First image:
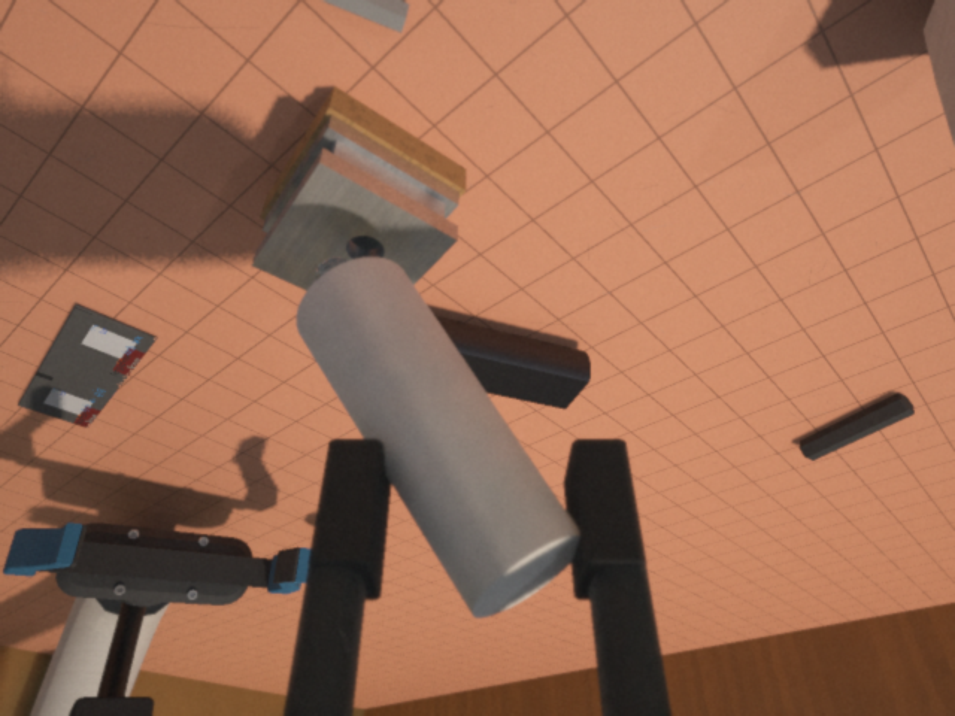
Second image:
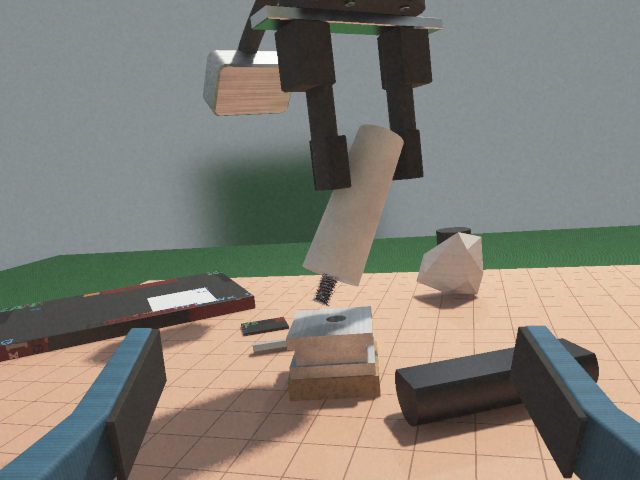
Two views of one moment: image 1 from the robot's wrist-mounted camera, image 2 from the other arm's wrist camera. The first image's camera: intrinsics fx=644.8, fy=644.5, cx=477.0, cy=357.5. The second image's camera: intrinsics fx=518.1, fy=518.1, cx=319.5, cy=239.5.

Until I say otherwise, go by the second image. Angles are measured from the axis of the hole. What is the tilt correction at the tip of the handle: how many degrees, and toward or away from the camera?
18° away from the camera

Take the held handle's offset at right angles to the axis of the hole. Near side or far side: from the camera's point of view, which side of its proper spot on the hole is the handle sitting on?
Near side

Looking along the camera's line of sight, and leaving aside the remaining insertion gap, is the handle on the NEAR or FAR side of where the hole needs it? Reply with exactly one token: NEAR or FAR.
NEAR

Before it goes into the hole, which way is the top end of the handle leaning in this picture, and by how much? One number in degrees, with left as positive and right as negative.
-26°

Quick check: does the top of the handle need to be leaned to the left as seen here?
Yes.

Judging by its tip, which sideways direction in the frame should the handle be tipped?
Right

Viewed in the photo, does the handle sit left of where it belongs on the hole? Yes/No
Yes

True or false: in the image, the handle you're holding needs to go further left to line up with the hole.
False
